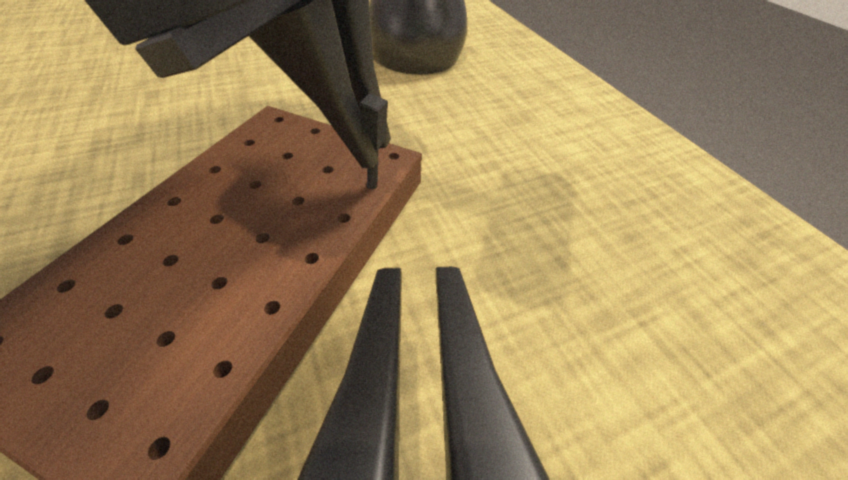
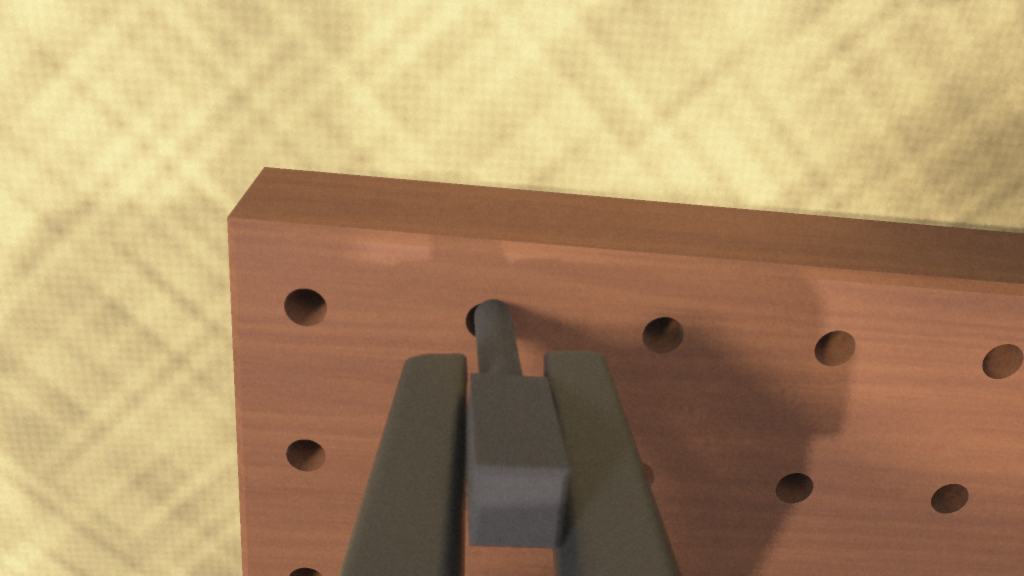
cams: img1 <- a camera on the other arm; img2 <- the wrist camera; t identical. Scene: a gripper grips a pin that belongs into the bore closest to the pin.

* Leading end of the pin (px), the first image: [372, 185]
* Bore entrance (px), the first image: [371, 184]
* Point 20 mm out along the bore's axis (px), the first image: [367, 142]
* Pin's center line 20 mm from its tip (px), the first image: [372, 146]
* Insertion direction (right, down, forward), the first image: [-0.04, 0.63, 0.78]
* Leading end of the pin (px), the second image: [492, 316]
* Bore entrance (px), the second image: [486, 321]
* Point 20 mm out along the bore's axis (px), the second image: [484, 423]
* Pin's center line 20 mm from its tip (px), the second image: [503, 397]
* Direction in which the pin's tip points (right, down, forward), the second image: [-0.08, -0.33, 0.94]
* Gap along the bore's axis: 0 mm
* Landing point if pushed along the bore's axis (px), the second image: [492, 314]
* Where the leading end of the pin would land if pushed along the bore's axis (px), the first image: [372, 186]

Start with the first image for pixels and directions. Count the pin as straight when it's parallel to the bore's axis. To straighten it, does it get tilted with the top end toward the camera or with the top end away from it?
Top away

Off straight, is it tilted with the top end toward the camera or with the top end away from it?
Top toward

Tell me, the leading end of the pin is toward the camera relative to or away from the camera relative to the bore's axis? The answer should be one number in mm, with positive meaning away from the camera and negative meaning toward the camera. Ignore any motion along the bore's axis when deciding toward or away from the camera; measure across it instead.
-1

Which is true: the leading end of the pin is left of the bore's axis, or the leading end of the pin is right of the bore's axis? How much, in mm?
0 mm

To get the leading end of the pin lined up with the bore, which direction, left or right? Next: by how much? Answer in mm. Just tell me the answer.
0 mm

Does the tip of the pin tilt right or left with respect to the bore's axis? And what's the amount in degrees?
4 deg left

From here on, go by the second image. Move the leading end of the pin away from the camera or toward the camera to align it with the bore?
Away
